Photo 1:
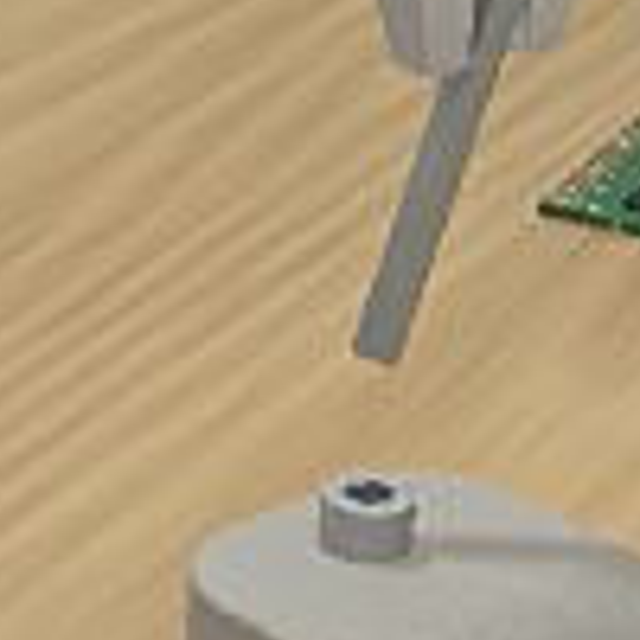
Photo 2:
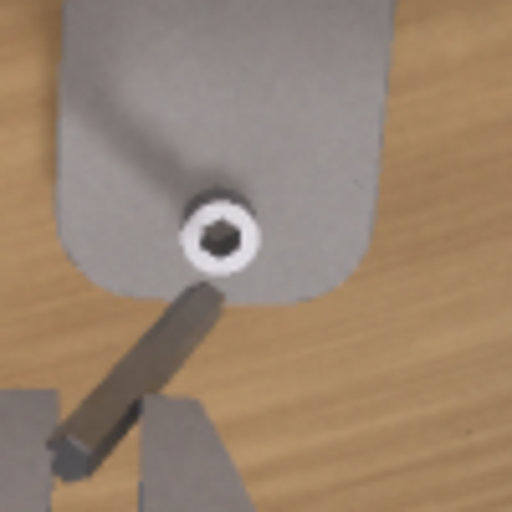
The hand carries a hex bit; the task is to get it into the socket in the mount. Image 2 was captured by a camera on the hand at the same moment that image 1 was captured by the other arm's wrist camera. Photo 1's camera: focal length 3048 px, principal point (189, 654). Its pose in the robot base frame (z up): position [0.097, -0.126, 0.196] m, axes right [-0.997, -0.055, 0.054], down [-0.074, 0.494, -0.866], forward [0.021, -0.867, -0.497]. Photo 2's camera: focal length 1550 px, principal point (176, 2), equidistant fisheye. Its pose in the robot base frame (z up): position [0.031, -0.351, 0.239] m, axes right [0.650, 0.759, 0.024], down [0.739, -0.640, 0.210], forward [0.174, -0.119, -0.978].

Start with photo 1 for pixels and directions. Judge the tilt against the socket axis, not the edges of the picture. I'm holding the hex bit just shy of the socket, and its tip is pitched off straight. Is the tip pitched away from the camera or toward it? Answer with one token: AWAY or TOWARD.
TOWARD

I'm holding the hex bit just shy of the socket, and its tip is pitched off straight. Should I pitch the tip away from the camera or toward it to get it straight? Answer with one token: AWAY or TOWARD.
AWAY

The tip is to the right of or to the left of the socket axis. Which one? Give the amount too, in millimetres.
0.7 mm left

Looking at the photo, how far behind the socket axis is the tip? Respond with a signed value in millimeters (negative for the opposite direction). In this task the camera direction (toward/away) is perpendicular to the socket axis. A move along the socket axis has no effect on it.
3.5

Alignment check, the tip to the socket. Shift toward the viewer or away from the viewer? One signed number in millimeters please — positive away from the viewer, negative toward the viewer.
-3.5

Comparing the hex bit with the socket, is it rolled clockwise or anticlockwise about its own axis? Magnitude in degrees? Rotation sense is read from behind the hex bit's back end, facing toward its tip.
Hard to tell from this view: somewhere between 19.0° clockwise and 9.0° anticlockwise. A closer look or another angle would help.

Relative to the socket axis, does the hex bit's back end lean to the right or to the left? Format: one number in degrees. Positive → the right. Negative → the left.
13.4

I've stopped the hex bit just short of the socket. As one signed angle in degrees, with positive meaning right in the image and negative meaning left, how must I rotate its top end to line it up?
-13.4°
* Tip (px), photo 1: (373, 358)
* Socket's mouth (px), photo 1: (368, 492)
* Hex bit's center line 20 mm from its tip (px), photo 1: (443, 155)
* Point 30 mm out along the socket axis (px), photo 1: (396, 196)
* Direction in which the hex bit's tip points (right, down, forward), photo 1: [-0.30, 0.91, 0.27]
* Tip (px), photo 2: (205, 300)
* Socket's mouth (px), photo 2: (220, 238)
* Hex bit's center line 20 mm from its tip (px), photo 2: (147, 368)
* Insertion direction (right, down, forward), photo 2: [-0.02, -0.21, 0.98]
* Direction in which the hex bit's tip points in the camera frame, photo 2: [0.31, -0.17, 0.94]
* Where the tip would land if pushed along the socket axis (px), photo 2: (201, 260)
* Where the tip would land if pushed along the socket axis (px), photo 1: (363, 476)

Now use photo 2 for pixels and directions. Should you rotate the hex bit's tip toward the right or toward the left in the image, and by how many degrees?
Toward the left, 19.0°

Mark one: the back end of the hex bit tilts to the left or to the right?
left

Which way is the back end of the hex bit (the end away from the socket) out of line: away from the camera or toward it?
Toward it
